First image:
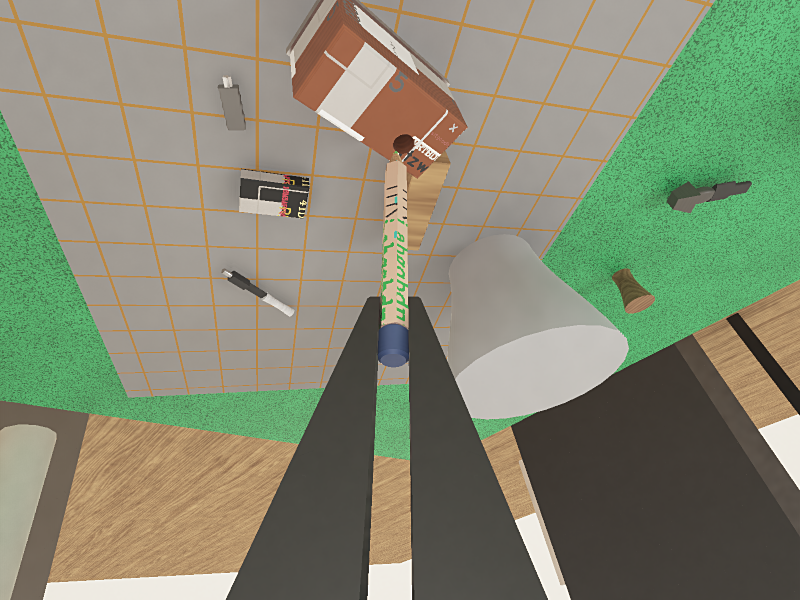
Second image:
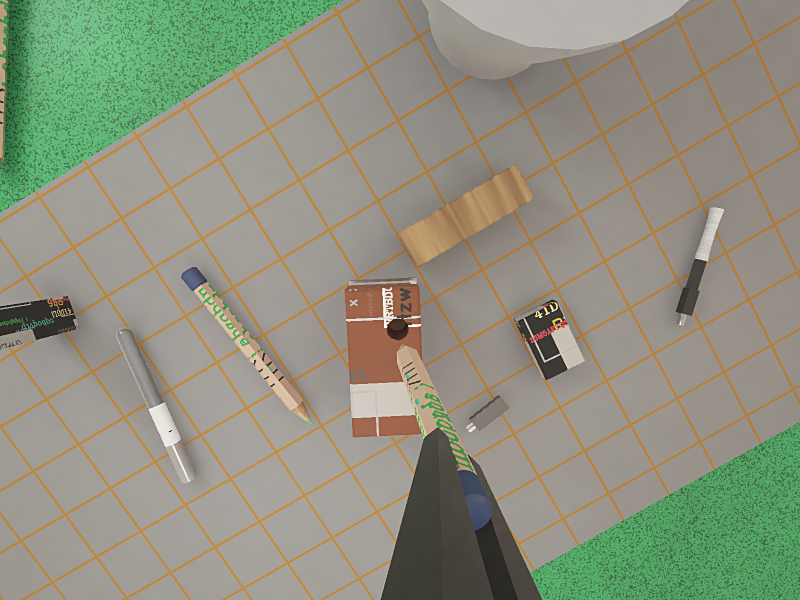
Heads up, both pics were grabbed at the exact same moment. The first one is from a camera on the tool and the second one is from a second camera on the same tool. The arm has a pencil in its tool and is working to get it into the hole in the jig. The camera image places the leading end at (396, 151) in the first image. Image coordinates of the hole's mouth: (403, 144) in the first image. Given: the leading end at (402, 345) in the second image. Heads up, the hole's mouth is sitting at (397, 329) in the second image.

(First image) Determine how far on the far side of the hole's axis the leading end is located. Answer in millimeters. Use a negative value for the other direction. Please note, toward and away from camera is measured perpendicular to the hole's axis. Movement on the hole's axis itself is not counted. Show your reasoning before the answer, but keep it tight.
Leading end at (396, 151), hole at (403, 144)
Gap along the axis ≈ 8.5 mm
Pushed straight in, it lands at (392, 140)
Its miss has a component of 7.4 px toward the camera
Scale that way ≈ 1.92 px/mm
Offset = 7.4 / 1.92 = 3.9 mm
=> -3.9
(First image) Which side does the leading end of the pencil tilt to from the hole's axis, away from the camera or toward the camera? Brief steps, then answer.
Leading end at (396, 151)
50 mm back along its center line: (395, 229)
If it were straight, that would be at (419, 229)
The difference has a component of 6.3 px toward the camera
At about 1.94 px/mm, that's 6.3 / 1.94 = 3.2 mm
Its back end leans asin(3.2 / 50) = 4° that way, so its leading end points away from the camera
=> away
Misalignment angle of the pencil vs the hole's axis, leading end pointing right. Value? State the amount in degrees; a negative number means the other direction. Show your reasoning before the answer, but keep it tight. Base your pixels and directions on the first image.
Leading end at (396, 151)
50 mm back along its center line: (395, 229)
If it were straight, that would be at (419, 229)
The difference has a component of 23.0 px left
At about 2.7 px/mm, that's 23.0 / 2.7 = 8.5 mm
Its back end leans asin(8.5 / 50) = 10° that way, so its leading end points right
=> +10
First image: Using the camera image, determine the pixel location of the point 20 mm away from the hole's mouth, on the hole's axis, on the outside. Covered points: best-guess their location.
(412, 171)
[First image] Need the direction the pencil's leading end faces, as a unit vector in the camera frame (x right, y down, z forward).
[0.00, -0.78, 0.63]
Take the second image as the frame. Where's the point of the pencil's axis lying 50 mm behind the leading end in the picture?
(423, 397)
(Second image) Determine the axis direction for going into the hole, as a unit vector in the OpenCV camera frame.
[-0.03, -0.11, 0.99]
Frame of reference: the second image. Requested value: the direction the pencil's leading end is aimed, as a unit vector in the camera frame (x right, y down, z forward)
[-0.14, -0.25, 0.96]
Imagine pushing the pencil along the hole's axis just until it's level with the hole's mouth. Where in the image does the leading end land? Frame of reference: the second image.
(401, 341)
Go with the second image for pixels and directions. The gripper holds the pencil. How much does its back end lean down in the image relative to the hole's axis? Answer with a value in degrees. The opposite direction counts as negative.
+8
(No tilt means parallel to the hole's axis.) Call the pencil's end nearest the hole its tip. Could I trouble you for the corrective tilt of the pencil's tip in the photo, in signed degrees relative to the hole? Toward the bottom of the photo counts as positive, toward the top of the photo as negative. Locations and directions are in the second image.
+8°
